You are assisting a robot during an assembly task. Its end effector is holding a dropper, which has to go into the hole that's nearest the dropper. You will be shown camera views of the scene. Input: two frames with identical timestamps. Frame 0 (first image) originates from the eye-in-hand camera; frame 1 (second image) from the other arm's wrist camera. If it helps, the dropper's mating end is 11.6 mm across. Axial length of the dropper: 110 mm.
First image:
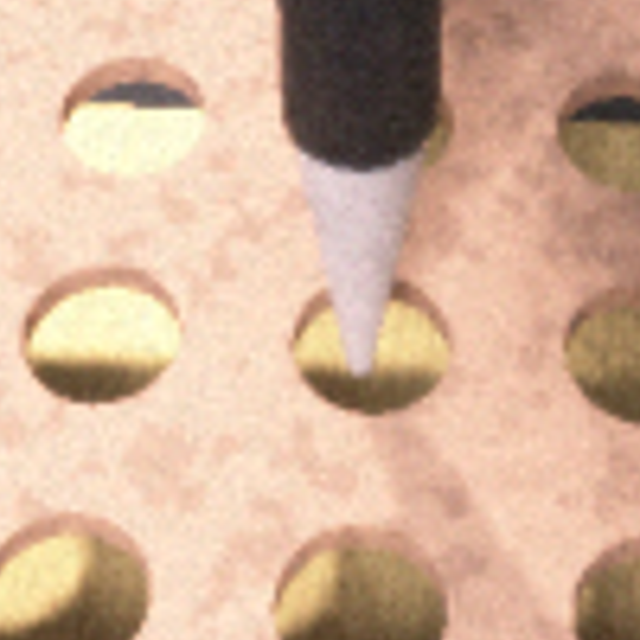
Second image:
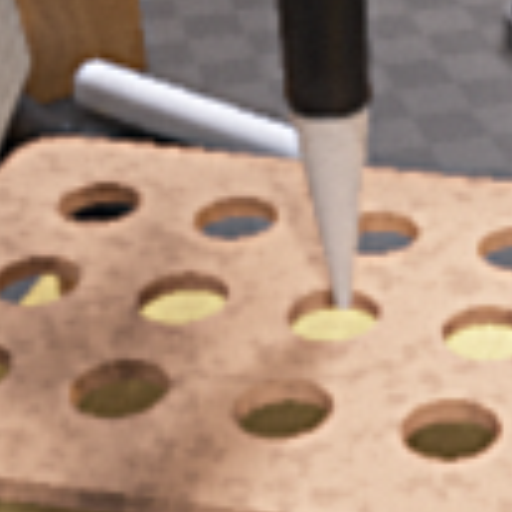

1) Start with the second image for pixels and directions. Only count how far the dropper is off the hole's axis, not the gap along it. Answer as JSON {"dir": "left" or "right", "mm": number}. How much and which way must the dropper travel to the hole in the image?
{"dir": "left", "mm": 2}
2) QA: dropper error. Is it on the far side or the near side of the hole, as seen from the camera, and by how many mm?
Far side, 2 mm
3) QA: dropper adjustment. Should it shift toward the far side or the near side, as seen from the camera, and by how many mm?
Near side, 2 mm
